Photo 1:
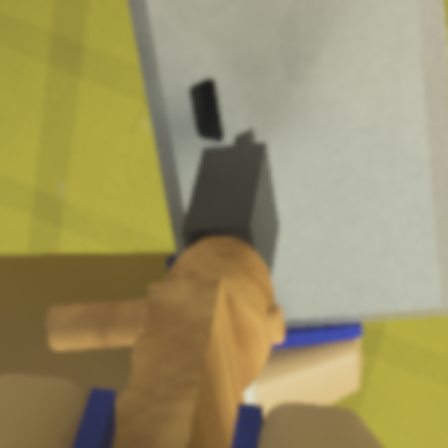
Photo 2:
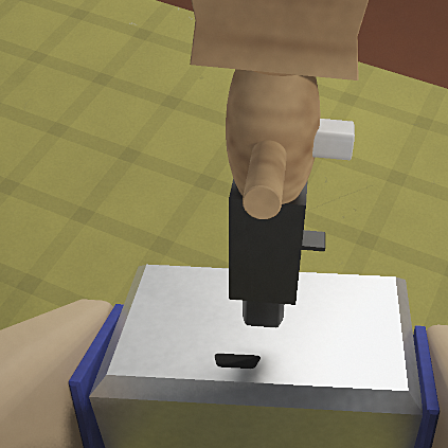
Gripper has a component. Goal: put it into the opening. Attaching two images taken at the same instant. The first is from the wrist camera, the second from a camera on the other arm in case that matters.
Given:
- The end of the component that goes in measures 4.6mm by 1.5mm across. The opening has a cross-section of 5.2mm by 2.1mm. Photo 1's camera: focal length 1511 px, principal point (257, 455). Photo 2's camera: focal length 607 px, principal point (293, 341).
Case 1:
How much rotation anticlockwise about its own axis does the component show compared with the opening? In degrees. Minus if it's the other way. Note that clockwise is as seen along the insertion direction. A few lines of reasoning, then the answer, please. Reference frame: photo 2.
Across its tip, its midline runs from (242, 320) to (282, 324)
Matched to the opening, that would run from (242, 320) to (282, 324)
So it's rolled about 0°
Final answer: 0

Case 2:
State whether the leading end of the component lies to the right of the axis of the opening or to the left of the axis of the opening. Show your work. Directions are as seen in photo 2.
Tip at (262, 322), opening at (236, 361)
Gap along the axis ≈ 3.1 mm
Pushed straight in, it lands at (262, 342)
Its miss has a component of 26.4 px to the right
Scale that way ≈ 8.95 px/mm
Offset = 26.4 / 8.95 = 2.9 mm
Final answer: Right

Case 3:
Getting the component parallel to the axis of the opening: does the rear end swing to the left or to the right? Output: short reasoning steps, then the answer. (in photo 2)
Tip at (262, 322)
30 mm back along its center line: (277, 33)
If it were straight, that would be at (258, 30)
The difference has a component of 19.0 px to the right
At about 13.23 px/mm, that's 19.0 / 13.23 = 1.4 mm
Its rear end leans asin(1.4 / 30) = 3° that way, so its tip points to the left
Final answer: Left

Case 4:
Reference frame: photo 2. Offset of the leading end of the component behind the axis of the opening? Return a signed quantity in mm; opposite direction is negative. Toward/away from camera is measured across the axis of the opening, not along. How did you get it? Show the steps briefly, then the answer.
Photo 2: tip at (262, 322), opening at (236, 361)
Photo 1: tip at (248, 155), opening at (206, 111)
Let g be the gap along the axis, d the offset away from photo 2's camera, and s the offset to the right in photo 2
s ≈ 3.0 mm
In photo 2 it looks 4.1 mm out along the axis: 0.69 g + 0.72 d - 0.02 s = 4.1
In photo 1 it looks 2.2 mm out along the axis: 0.4 g - 0.48 d + 0.78 s = 2.2
Solving: g = 3.1 mm, d = 2.8 mm
Final answer: 2.8

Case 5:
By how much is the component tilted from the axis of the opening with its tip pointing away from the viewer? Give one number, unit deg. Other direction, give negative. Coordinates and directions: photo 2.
1

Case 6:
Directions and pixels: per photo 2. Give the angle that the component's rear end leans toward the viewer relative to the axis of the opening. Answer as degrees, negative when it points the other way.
1
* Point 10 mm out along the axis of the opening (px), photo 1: (190, 167)
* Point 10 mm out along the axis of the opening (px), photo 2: (232, 290)
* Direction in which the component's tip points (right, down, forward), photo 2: [-0.07, 0.70, 0.71]
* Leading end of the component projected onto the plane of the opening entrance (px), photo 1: (252, 138)

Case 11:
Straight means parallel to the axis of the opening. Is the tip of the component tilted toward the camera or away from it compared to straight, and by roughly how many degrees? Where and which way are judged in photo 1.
Toward the camera, 3°

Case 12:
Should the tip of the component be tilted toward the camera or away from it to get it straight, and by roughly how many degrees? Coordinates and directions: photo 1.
Away from the camera, 3°
